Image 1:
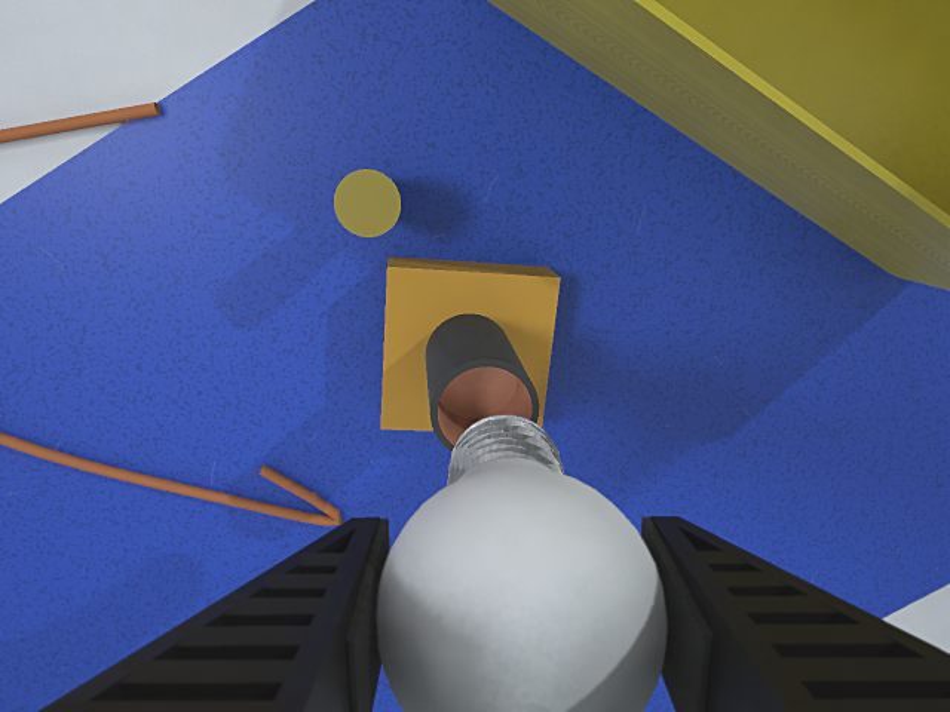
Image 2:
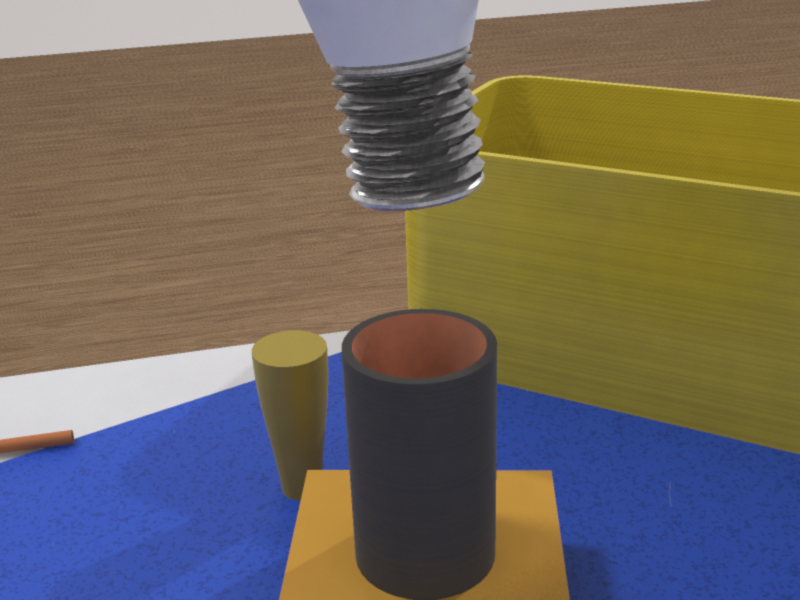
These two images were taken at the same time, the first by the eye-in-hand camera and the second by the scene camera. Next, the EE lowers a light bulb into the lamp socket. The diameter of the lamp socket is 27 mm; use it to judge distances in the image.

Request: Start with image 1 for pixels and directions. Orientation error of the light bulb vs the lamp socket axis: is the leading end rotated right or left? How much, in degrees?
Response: right, 5°
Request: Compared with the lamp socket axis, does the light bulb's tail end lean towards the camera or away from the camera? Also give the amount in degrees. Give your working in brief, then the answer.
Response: Leading end at [504, 463]
50 mm back along its center line: [517, 594]
If it were straight, that would be at [549, 608]
The difference has a component of 20.7 px towards the camera
At about 5.13 px/mm, that's 20.7 / 5.13 = 4.0 mm
Its tail end leans asin(4.0 / 50) = 5° that way, so its leading end points away from the camera
Final answer: towards, 5°
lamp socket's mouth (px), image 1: [485, 411]
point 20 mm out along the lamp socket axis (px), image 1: [494, 442]
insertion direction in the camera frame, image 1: [-0.10, -0.31, 0.95]
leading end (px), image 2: [418, 189]
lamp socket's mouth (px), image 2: [419, 343]
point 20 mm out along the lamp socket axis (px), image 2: [416, 252]
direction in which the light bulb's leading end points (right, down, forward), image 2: [0.14, 0.91, 0.39]
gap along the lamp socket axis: 32.5 mm
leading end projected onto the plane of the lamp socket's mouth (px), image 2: [422, 342]
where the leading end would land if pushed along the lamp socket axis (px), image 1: [487, 409]
